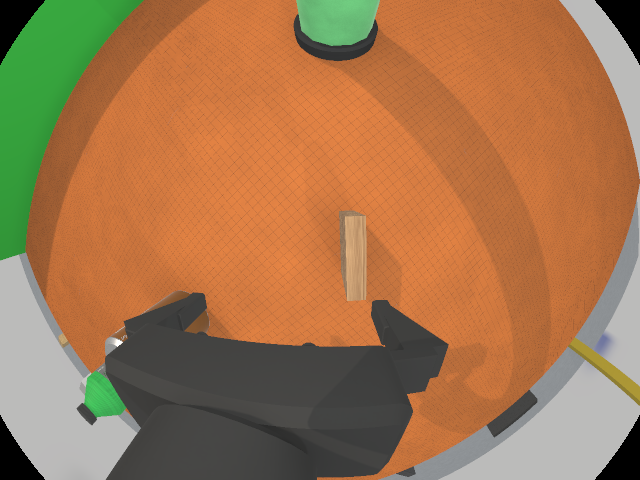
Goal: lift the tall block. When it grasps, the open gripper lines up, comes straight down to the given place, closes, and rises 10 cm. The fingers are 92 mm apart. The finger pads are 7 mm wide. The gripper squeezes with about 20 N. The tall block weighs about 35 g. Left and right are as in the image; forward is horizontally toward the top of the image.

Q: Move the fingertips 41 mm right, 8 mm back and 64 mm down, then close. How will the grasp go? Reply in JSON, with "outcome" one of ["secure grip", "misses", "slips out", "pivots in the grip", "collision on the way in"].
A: {"outcome": "secure grip"}

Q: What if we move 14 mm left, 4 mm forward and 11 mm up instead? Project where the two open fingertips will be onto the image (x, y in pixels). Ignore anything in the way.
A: [175, 300] and [346, 312]

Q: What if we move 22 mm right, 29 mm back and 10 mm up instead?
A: [243, 356] and [407, 358]

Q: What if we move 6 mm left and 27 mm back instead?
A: [206, 337] and [357, 348]

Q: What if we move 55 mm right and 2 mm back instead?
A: [300, 311] and [458, 305]

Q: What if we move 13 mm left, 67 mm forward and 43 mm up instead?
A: [117, 181] and [366, 160]

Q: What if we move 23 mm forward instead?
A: [200, 263] and [374, 267]

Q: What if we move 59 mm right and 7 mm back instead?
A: [309, 319] and [463, 311]

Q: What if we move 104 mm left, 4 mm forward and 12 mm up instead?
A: [92, 283] and [178, 301]
